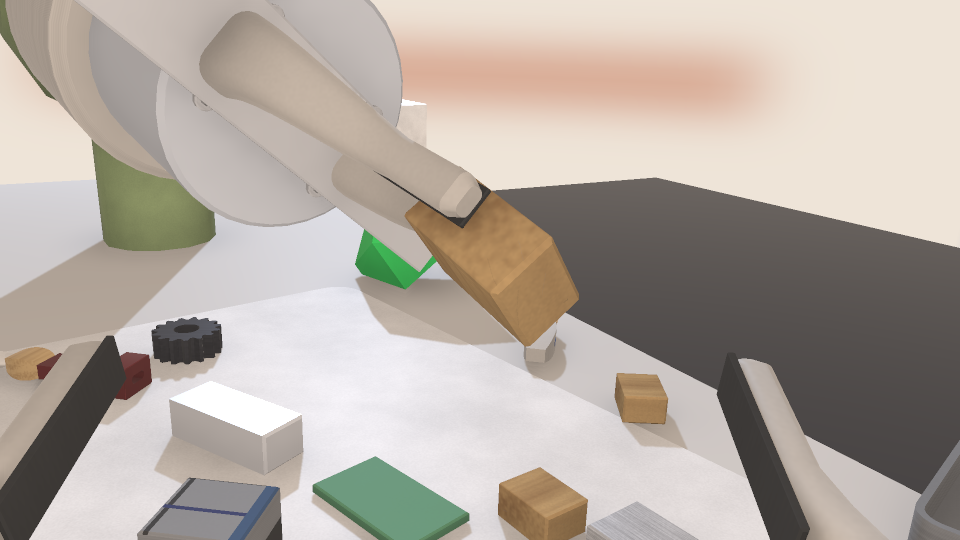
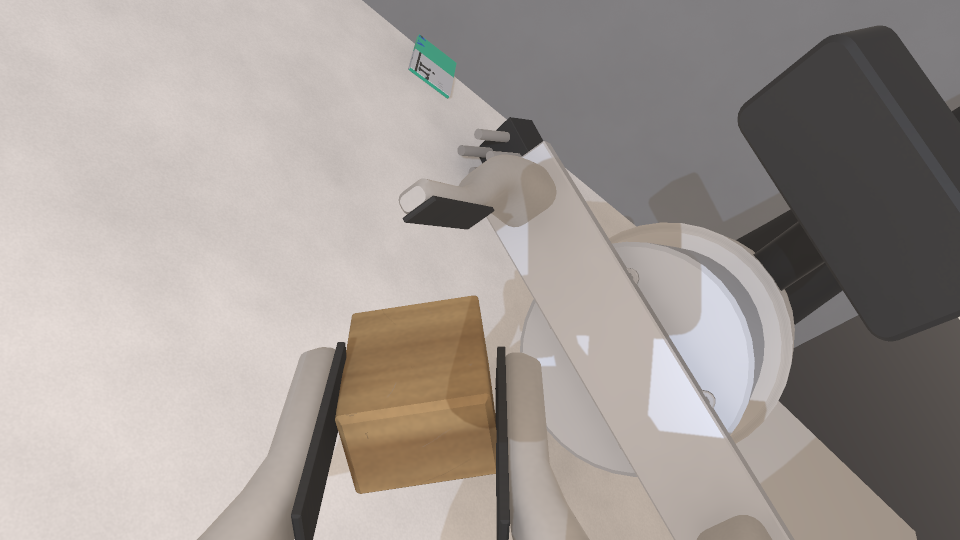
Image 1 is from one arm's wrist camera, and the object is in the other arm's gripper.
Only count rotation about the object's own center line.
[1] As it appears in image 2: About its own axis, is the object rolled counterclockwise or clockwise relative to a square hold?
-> Counterclockwise

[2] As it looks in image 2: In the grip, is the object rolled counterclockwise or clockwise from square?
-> Counterclockwise

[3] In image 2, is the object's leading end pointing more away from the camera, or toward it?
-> Away

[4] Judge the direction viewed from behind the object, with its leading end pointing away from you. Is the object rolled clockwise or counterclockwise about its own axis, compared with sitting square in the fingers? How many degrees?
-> Counterclockwise, 9 deg

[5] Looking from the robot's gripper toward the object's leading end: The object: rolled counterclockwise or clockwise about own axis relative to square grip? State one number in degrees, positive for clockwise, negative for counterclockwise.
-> -9
